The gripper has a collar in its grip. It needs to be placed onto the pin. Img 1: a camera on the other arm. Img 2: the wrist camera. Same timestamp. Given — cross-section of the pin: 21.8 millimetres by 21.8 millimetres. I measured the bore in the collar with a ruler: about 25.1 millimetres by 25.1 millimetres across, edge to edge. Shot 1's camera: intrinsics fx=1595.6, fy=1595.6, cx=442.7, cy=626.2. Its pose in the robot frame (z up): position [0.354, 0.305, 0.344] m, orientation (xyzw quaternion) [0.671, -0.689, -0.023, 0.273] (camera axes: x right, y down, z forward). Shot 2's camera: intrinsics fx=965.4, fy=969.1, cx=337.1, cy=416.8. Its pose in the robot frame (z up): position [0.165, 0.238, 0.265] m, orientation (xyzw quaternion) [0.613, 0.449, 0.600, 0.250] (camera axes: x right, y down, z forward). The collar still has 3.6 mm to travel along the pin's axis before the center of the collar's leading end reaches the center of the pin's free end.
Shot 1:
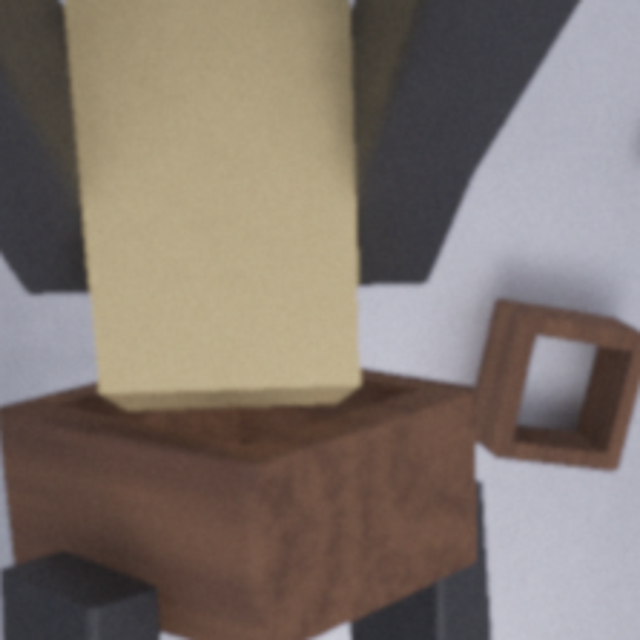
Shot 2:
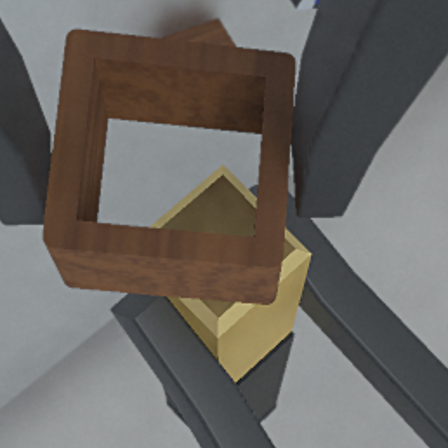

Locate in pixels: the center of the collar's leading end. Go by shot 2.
(179, 197)
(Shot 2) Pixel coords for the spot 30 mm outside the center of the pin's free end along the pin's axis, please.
(219, 165)
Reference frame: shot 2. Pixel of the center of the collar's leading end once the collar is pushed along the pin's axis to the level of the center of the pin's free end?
(180, 206)
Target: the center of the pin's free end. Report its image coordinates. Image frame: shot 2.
(220, 245)
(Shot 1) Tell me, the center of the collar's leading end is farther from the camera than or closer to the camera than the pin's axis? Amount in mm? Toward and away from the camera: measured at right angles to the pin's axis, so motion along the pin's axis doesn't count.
9 mm farther
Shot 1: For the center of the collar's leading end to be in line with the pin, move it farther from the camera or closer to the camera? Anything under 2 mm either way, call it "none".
Closer
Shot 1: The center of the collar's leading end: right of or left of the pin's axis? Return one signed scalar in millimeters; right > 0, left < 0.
1
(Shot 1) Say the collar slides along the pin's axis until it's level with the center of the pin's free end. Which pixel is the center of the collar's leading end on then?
(239, 359)
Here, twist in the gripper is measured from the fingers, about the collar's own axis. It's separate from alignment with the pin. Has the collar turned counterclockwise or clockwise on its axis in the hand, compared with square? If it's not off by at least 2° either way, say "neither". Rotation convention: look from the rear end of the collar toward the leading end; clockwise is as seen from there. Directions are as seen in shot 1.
Clockwise
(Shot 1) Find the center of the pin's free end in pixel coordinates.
(234, 382)
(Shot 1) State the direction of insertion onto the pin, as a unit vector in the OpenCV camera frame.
[-0.01, -0.93, -0.37]
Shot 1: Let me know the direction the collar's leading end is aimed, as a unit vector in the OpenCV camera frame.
[-0.01, -0.93, -0.37]
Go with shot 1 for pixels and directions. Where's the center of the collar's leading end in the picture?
(241, 396)
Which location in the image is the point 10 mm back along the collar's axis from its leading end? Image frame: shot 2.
(176, 171)
